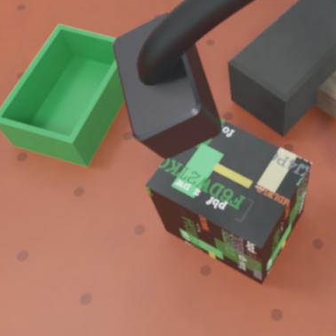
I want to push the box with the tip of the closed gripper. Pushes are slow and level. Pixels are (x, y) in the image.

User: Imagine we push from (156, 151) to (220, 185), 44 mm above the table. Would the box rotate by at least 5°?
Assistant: No
